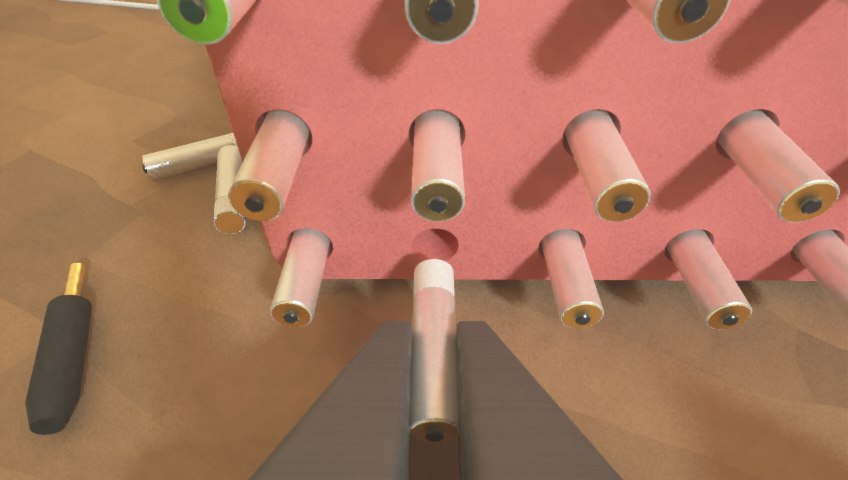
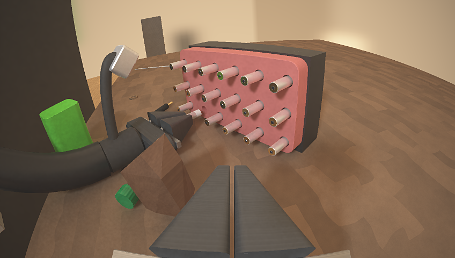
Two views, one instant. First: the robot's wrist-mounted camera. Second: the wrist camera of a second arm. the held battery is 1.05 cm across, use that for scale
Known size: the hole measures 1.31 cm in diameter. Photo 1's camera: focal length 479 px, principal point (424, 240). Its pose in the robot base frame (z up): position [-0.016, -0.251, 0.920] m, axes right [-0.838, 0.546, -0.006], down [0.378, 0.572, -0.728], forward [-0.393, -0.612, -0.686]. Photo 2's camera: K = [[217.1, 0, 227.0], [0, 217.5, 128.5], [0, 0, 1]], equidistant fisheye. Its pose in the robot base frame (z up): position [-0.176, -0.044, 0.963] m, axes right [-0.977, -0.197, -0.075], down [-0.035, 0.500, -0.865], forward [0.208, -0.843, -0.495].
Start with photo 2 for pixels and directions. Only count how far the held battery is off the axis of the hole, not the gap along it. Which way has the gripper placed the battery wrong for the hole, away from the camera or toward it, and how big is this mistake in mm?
Away from the camera, 1 mm.
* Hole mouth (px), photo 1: (435, 245)
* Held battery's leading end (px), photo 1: (433, 271)
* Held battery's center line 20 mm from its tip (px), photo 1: (434, 333)
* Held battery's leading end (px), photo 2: (199, 112)
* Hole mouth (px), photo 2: (204, 110)
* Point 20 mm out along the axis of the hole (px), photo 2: (194, 114)
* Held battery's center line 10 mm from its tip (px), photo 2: (194, 114)
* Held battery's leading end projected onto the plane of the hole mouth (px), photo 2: (204, 110)
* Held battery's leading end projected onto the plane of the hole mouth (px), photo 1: (433, 247)
